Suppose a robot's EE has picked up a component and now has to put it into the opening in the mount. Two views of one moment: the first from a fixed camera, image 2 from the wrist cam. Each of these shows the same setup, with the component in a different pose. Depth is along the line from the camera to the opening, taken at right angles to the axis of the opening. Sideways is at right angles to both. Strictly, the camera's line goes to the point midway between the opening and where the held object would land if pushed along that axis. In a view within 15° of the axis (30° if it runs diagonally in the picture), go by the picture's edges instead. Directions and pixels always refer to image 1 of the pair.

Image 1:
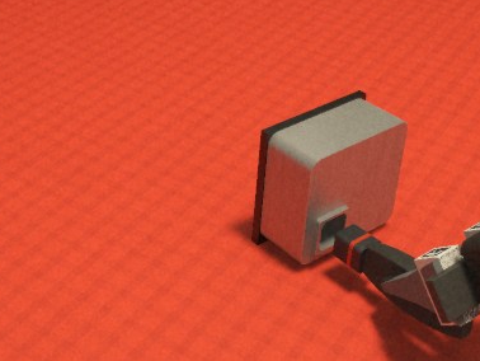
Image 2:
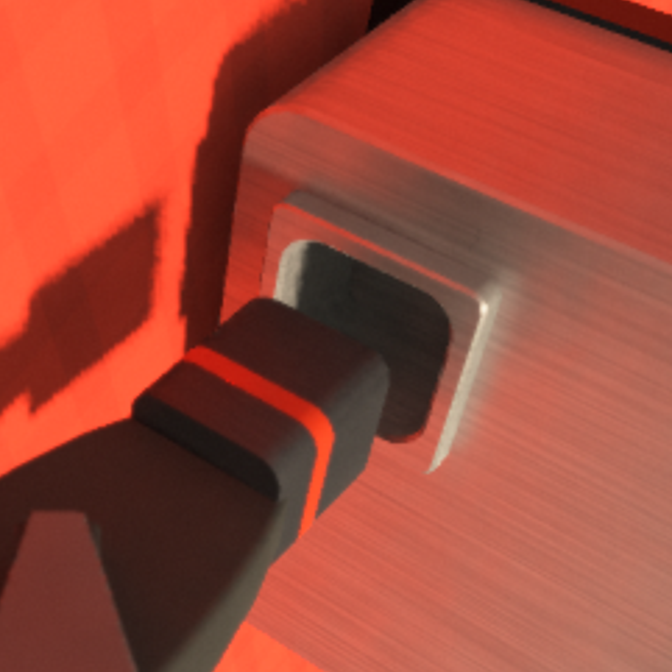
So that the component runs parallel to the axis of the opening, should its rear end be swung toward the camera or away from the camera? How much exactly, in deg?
0 degrees

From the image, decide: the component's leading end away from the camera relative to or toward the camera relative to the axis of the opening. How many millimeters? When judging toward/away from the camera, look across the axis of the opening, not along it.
0 mm

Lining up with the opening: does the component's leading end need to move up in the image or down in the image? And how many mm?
0 mm
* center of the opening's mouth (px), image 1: (332, 232)

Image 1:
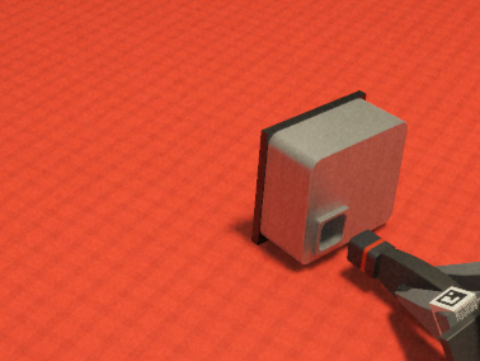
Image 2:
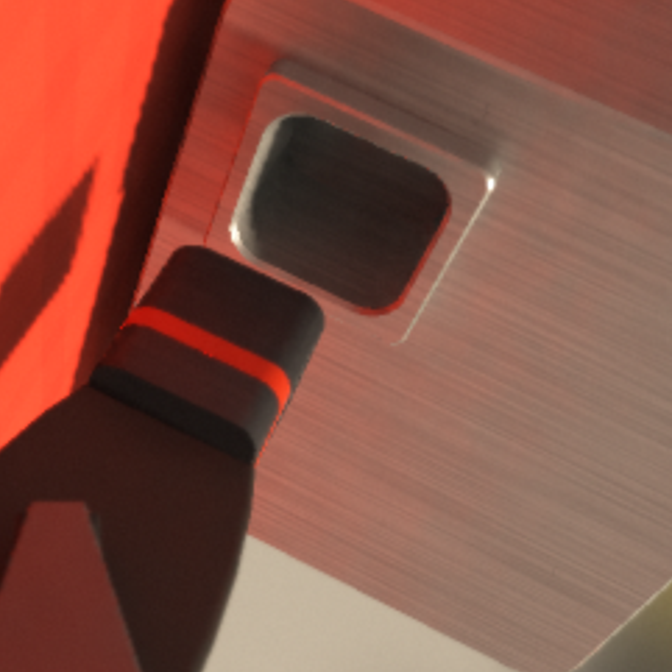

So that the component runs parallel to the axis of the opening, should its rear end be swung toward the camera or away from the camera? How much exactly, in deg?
0 degrees

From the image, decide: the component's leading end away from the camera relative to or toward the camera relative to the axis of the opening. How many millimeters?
away, 9 mm
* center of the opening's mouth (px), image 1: (332, 232)

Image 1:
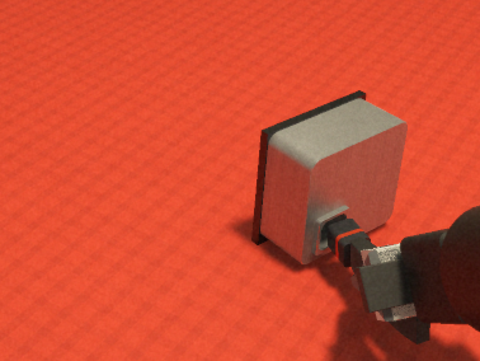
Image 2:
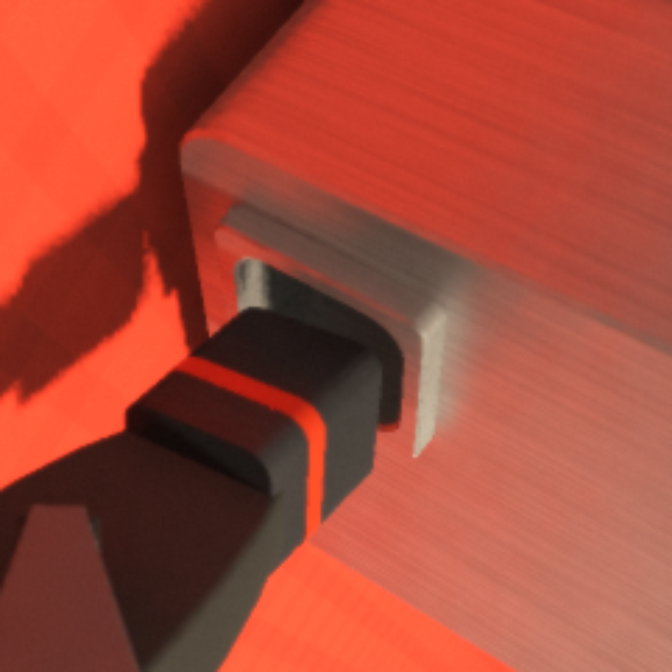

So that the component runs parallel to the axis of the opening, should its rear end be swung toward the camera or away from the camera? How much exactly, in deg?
away, 14 degrees

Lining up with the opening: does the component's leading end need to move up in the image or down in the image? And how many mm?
down, 2 mm
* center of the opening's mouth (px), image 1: (332, 232)
